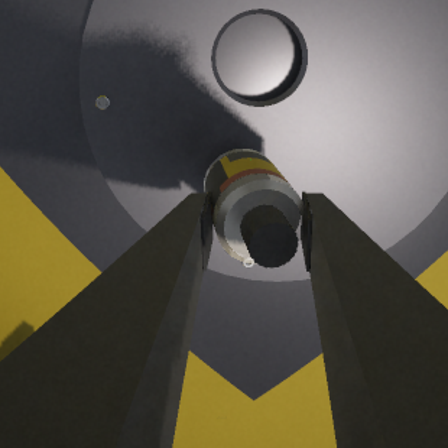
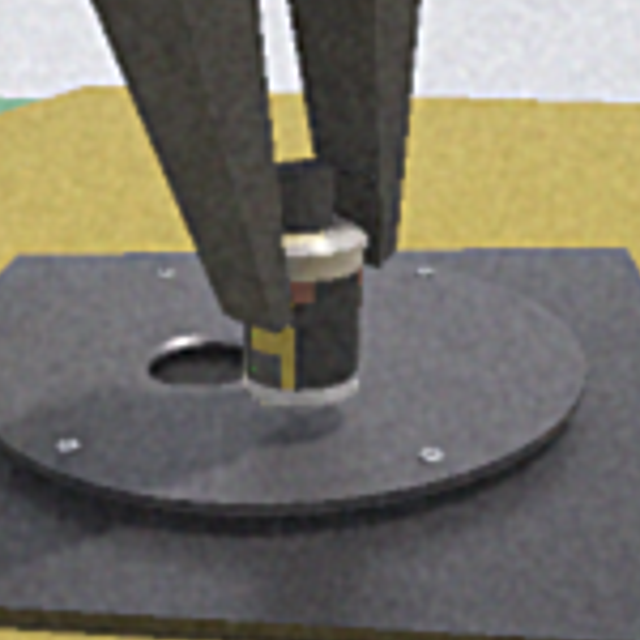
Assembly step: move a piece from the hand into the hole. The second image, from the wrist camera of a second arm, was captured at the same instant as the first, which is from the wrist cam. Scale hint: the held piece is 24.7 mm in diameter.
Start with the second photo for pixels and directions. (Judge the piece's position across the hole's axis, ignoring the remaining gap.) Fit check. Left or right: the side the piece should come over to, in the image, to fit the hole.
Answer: Left

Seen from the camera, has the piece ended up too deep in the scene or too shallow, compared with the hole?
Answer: Too shallow

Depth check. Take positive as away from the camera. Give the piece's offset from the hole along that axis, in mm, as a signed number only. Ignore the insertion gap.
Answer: -34.7

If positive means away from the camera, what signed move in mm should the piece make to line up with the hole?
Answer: +34.7 mm
